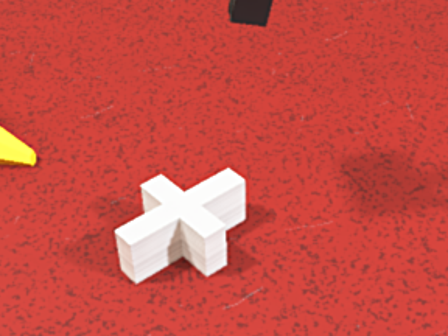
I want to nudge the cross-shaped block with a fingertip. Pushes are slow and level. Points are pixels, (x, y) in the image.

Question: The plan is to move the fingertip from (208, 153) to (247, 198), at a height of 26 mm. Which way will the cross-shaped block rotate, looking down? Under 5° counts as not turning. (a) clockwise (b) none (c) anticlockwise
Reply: a
